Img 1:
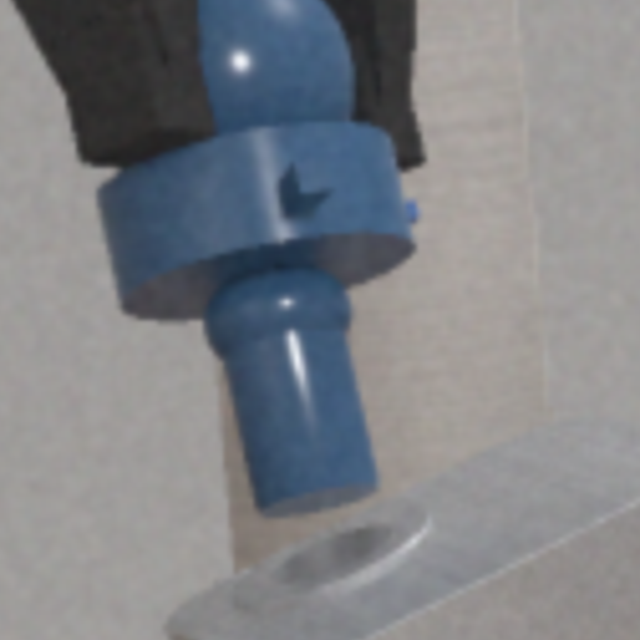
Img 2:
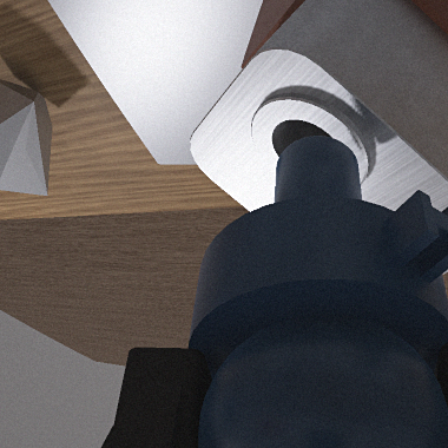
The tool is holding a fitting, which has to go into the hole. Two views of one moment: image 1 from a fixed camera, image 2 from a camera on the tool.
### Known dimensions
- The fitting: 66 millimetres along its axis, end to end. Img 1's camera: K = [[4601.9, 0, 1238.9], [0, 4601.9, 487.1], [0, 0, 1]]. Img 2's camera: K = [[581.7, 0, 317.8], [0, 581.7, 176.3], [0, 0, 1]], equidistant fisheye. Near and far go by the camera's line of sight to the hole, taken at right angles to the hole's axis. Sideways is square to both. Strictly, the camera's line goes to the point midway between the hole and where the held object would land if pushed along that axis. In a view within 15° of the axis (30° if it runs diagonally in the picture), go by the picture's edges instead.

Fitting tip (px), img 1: (319, 501)
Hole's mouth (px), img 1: (331, 554)
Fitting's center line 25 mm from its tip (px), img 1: (275, 308)
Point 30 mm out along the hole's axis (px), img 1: (238, 333)
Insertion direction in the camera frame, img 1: [0.32, 0.90, 0.31]
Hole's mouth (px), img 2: (306, 150)
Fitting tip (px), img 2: (317, 167)
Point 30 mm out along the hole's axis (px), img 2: (233, 263)
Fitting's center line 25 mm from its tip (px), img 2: (320, 266)
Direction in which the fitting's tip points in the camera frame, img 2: [-0.02, -0.64, 0.77]
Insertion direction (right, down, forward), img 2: [0.41, -0.67, 0.62]
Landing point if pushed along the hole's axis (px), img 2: (328, 149)
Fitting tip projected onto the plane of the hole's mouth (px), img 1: (335, 540)

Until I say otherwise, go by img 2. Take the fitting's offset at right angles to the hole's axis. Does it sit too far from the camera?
No.

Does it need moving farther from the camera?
Yes.

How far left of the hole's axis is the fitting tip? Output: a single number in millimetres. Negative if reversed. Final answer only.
-3.5

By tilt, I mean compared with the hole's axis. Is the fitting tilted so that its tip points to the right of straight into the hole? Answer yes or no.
no

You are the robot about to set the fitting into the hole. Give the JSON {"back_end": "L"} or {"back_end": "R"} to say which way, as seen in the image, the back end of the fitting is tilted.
{"back_end": "R"}

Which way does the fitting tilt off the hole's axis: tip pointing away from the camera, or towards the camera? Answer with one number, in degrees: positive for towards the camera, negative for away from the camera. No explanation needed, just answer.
-17

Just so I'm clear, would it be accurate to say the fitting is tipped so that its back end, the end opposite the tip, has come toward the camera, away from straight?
Yes
